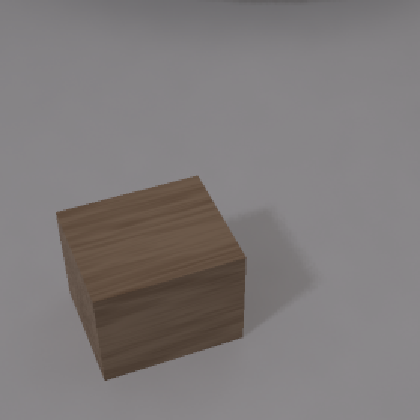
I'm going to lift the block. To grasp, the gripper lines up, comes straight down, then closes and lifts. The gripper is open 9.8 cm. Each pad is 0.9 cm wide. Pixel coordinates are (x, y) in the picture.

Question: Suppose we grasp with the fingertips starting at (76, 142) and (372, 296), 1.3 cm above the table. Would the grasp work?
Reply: No.
